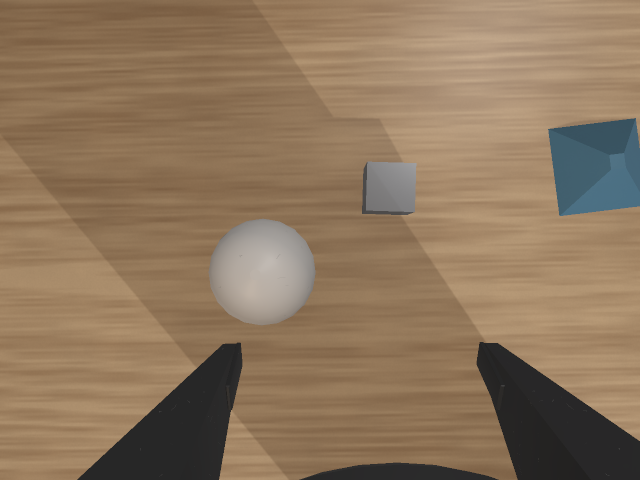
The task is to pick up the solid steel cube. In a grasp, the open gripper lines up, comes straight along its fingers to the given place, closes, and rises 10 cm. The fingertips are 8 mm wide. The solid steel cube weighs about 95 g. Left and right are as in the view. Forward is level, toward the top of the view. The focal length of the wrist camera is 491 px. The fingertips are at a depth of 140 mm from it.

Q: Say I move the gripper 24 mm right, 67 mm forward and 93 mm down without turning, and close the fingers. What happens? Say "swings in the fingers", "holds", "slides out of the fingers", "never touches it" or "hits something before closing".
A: holds
